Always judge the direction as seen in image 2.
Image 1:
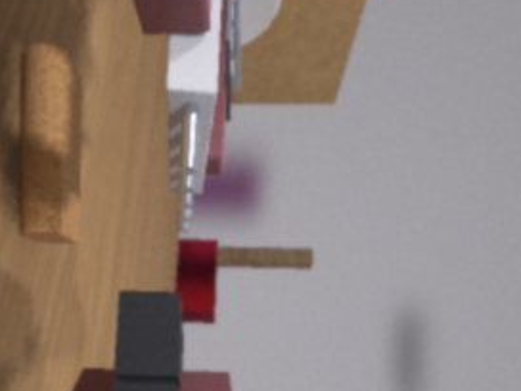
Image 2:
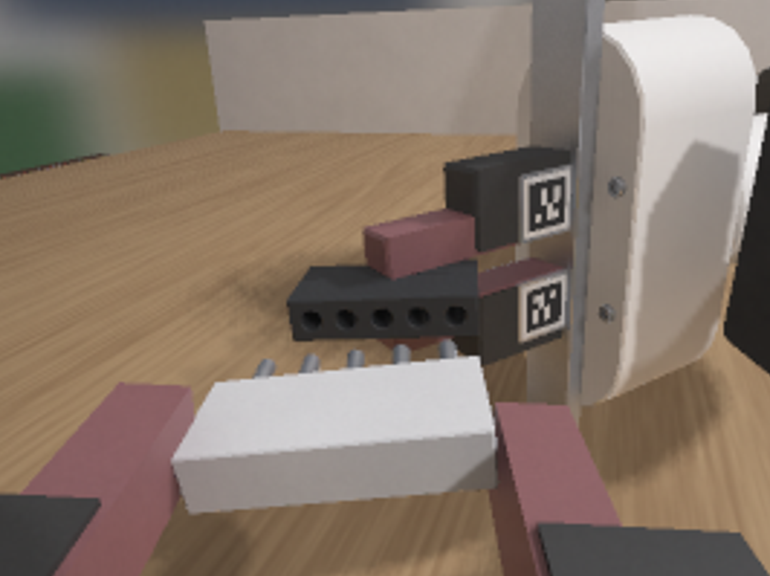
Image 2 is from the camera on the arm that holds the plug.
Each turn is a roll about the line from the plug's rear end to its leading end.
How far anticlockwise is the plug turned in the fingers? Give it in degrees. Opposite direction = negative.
+10
